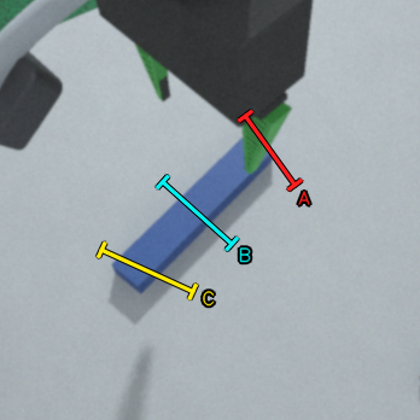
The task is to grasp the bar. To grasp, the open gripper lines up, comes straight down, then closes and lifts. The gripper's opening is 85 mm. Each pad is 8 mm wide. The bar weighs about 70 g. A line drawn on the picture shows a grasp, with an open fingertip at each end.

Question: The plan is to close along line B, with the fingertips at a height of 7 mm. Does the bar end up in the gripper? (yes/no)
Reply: yes
